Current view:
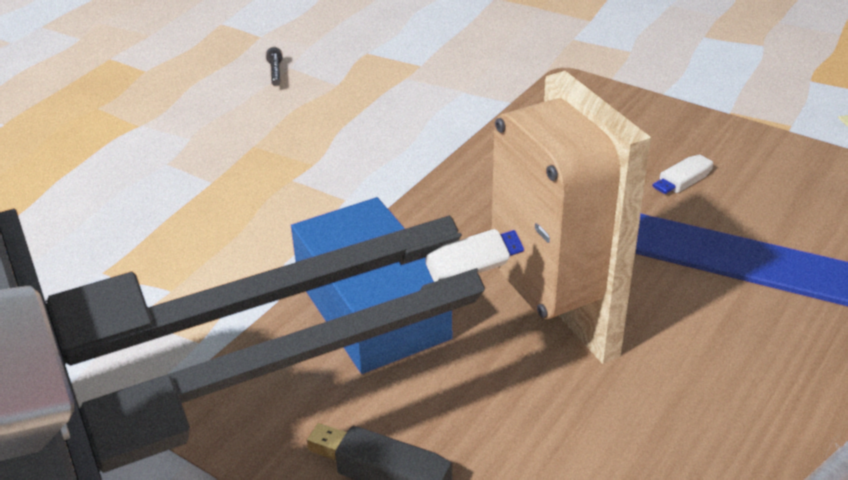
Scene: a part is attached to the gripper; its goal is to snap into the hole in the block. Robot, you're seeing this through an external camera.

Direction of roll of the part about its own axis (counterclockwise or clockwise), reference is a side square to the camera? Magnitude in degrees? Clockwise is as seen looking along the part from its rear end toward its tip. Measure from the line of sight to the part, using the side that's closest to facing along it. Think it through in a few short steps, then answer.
Across its tip, its midline runs from (513, 229) to (524, 251)
Square to the camera, that would run from (515, 228) to (523, 252)
So it's rolled about 17° counterclockwise
So: Counterclockwise, 17 deg

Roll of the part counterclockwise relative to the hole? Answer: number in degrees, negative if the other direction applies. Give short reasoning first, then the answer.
Across its tip, its midline runs from (513, 229) to (524, 251)
Matched to the hole, that would run from (512, 233) to (525, 247)
So it's rolled about 30° clockwise
So: -30

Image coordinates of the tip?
(519, 240)

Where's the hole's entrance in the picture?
(542, 232)

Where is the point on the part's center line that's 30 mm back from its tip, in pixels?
(438, 266)

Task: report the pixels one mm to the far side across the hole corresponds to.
1.4

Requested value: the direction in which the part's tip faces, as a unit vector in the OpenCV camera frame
[0.89, -0.28, 0.36]

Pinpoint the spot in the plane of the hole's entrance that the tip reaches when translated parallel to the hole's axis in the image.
(543, 232)

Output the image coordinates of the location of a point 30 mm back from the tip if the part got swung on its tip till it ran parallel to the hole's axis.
(438, 268)

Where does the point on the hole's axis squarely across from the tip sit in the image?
(518, 241)

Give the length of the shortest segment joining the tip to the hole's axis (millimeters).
0.9 mm
